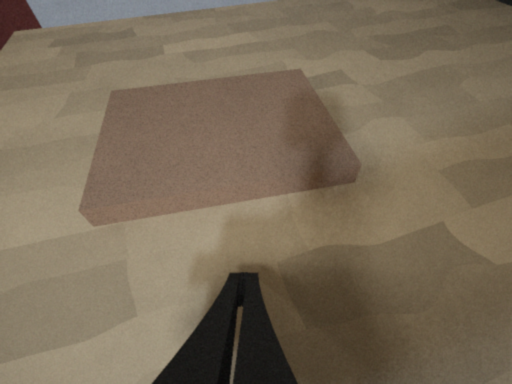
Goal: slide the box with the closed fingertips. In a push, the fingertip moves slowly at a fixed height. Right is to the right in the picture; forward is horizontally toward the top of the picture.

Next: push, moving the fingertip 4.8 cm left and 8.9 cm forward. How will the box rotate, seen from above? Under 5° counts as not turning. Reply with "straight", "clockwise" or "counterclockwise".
clockwise

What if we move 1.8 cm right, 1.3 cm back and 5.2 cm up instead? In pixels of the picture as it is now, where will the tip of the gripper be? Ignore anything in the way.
[282, 260]
